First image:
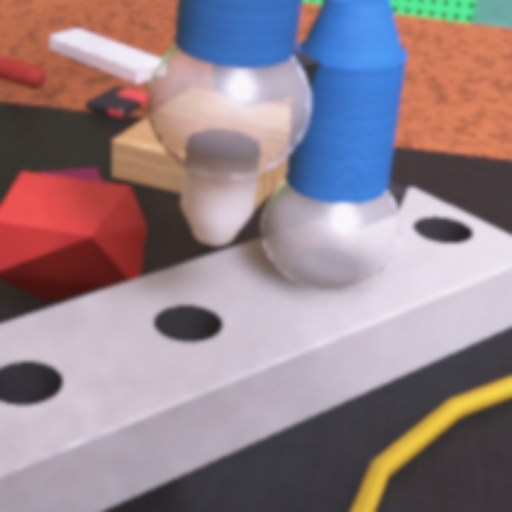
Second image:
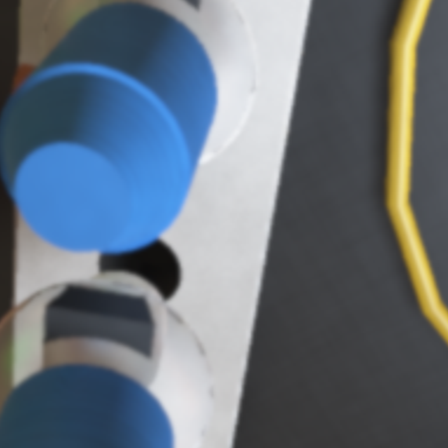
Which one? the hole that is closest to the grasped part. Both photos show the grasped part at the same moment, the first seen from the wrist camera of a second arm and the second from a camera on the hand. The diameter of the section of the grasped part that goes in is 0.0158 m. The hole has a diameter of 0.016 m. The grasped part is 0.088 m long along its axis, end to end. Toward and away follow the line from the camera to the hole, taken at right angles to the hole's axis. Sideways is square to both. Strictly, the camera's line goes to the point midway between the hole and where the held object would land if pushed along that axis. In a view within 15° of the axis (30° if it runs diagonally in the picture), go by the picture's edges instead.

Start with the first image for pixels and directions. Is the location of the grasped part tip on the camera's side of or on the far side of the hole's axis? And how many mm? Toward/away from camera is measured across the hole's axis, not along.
3.2 mm to the far side

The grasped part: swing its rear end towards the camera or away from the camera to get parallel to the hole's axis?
Away

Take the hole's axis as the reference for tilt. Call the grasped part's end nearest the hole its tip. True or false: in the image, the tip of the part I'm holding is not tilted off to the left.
False

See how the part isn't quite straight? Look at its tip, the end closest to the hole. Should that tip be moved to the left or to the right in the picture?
Right
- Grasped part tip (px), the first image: (213, 235)
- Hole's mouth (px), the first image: (188, 323)
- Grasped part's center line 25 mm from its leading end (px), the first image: (225, 131)
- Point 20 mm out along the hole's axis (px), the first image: (191, 246)
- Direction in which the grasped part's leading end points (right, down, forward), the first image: [-0.06, 0.83, 0.55]
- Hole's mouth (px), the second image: (140, 270)
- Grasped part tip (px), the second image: (124, 294)
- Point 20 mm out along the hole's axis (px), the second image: (120, 319)
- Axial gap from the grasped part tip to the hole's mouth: 21.3 mm
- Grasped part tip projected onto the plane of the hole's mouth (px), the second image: (145, 243)
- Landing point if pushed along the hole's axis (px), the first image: (209, 316)
